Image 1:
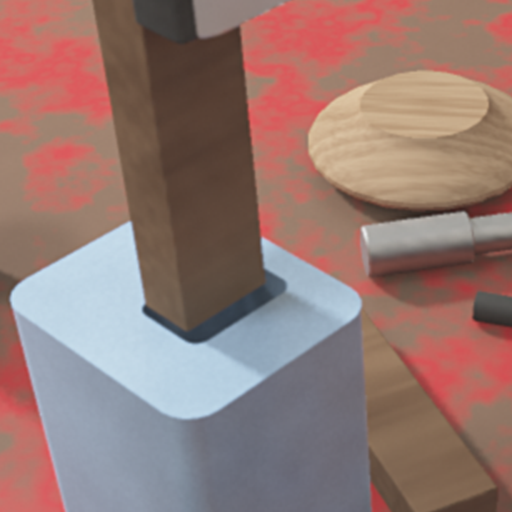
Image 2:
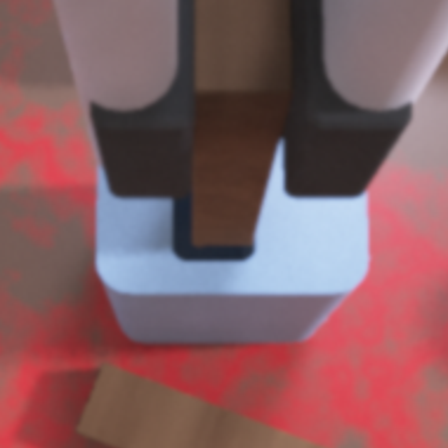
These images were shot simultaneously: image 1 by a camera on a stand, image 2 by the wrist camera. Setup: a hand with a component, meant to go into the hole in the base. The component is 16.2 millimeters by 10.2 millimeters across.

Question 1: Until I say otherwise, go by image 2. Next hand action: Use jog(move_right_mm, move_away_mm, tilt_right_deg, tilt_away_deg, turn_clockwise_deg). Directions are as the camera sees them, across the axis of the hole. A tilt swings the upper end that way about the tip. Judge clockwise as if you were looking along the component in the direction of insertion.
jog(-1.4, -0.8, 1, 0, 0)

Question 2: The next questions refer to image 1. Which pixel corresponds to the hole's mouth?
(215, 297)

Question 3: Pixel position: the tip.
(206, 294)

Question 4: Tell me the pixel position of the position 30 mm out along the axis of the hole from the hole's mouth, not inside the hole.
(192, 128)

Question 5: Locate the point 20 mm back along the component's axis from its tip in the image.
(191, 185)

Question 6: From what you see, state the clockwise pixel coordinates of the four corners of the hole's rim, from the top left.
(134, 309), (233, 249), (294, 285), (195, 348)

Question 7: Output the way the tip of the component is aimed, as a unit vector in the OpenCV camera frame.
[0.00, 0.74, 0.67]

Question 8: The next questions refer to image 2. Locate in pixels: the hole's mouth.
(213, 202)

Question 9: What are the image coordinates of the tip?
(222, 198)

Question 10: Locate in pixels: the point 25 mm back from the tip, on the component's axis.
(228, 149)

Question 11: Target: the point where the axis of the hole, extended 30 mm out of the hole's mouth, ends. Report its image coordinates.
(220, 142)

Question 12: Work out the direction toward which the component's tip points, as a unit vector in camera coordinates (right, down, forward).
[0.01, 0.16, 0.99]

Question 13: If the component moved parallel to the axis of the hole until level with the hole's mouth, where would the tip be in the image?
(222, 199)

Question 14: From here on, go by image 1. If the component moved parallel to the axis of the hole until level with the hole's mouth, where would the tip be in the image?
(206, 295)
